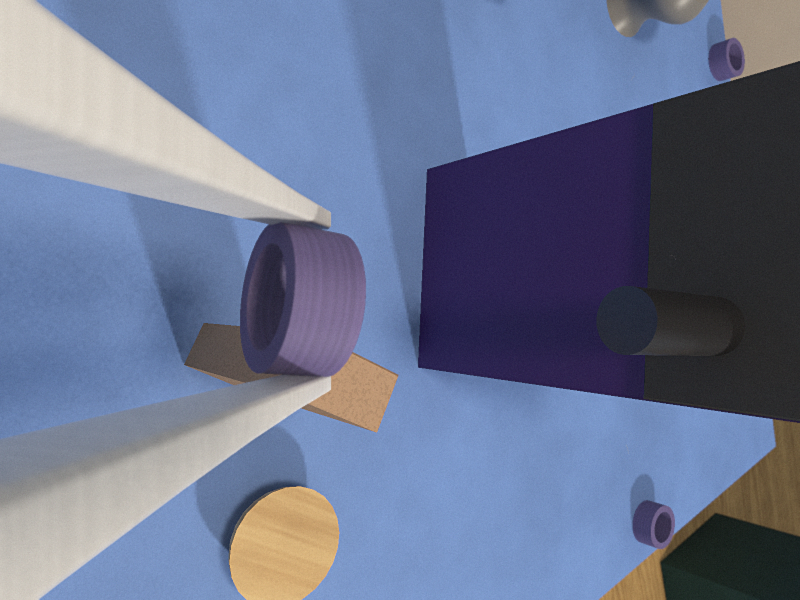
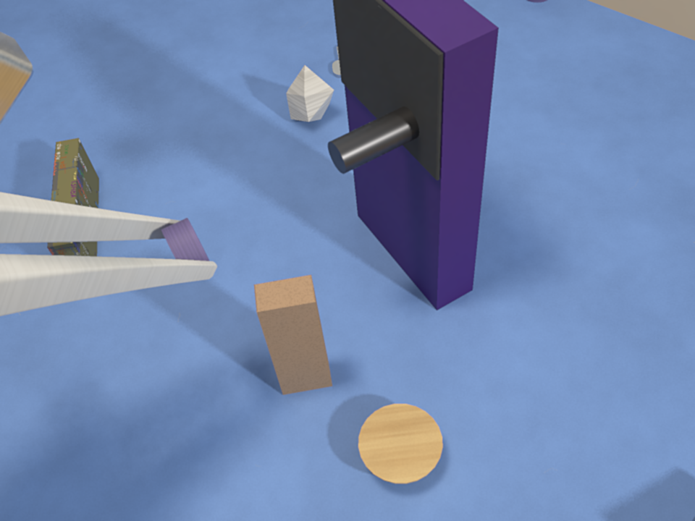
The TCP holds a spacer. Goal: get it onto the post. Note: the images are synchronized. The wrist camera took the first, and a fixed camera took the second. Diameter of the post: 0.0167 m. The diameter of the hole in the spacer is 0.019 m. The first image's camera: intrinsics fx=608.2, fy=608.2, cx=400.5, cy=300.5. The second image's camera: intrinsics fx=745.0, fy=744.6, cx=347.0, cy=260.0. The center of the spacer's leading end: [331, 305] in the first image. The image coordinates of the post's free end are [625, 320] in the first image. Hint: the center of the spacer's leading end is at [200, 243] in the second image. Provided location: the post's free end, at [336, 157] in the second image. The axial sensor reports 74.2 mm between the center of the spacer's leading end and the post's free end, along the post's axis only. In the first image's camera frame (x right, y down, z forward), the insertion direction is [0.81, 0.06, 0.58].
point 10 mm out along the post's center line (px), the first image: [599, 318]
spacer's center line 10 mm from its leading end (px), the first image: [280, 298]
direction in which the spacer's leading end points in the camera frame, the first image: [0.84, 0.12, 0.53]
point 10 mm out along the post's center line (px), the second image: [318, 166]
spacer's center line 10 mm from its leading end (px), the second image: [180, 253]
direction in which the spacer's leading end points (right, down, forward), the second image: [0.88, -0.44, 0.18]
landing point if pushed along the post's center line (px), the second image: [339, 175]
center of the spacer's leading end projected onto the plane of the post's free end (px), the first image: [585, 321]
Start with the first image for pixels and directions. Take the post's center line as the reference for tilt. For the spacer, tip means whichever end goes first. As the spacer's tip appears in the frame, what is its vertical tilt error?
Tip tilted down
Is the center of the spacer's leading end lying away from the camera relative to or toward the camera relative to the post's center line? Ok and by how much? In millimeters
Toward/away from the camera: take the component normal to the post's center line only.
12 mm away
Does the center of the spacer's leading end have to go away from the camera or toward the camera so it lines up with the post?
toward
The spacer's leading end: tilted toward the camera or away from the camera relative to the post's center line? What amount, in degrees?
3° toward
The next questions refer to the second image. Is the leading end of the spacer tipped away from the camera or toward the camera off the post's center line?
toward
